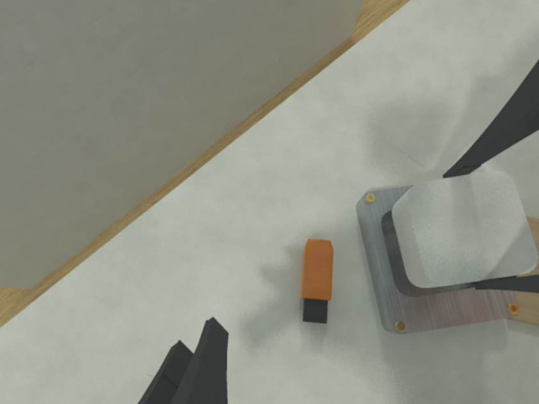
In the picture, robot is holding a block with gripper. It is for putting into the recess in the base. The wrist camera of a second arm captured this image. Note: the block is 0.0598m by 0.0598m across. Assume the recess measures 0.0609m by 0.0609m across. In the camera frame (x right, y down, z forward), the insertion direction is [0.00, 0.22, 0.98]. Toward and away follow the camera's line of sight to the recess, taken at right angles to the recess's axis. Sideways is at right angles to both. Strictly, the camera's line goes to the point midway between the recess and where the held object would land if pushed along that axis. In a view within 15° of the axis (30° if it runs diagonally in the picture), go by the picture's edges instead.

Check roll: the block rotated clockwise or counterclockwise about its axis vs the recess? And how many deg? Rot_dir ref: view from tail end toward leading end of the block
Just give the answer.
0°
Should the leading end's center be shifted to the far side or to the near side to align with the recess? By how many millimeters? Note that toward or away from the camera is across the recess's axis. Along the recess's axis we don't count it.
4.3 mm to the near side
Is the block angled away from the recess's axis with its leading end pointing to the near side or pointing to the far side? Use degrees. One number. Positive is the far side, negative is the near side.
+6
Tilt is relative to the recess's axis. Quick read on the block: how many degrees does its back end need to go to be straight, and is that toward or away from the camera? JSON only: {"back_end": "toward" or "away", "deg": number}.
{"back_end": "away", "deg": 6}
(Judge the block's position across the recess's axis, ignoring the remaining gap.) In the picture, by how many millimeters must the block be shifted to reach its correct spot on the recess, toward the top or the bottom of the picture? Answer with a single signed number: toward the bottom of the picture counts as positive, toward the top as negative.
+3.2 mm
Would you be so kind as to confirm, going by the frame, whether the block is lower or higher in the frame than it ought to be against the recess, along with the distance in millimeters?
Higher, 3.2 mm
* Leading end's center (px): (446, 236)
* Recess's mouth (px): (431, 247)
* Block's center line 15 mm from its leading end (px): (457, 231)
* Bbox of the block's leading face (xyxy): [388, 185, 508, 290]
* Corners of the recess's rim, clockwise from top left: (377, 212), (461, 199), (487, 285), (398, 299)
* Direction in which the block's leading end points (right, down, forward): [0.11, 0.19, 0.98]
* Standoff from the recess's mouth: 14.0 mm
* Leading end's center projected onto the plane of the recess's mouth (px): (434, 241)
